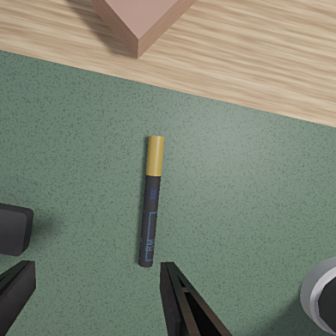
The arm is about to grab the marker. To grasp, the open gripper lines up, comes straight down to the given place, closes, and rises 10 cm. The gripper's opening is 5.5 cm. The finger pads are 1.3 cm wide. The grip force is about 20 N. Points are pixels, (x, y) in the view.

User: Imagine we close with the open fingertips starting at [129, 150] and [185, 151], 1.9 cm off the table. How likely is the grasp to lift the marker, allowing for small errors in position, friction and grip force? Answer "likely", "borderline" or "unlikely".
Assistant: unlikely
